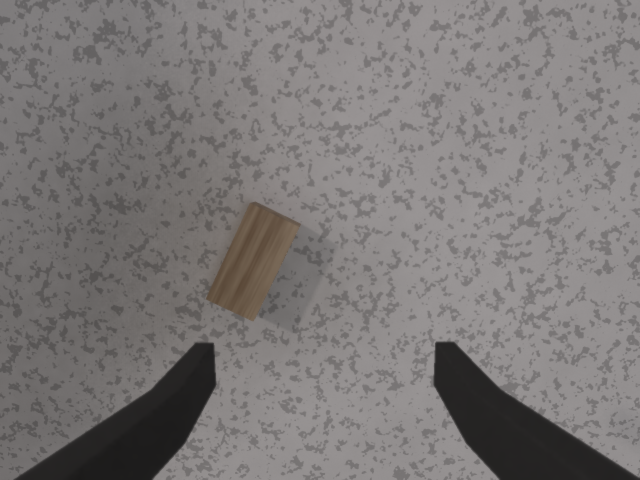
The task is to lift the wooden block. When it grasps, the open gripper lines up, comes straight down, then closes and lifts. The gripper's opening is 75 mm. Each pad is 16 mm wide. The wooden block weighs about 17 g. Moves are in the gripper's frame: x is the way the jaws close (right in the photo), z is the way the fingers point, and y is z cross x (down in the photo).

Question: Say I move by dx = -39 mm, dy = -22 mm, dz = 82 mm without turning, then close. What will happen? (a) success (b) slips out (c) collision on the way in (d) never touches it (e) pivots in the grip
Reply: a
